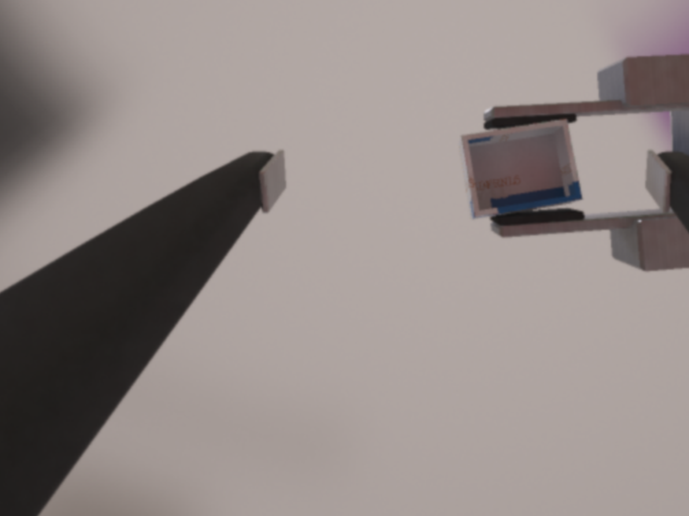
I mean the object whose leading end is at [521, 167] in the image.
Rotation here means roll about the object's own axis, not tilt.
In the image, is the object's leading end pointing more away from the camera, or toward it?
Toward

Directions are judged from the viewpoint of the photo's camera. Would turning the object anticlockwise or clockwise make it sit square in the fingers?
Clockwise
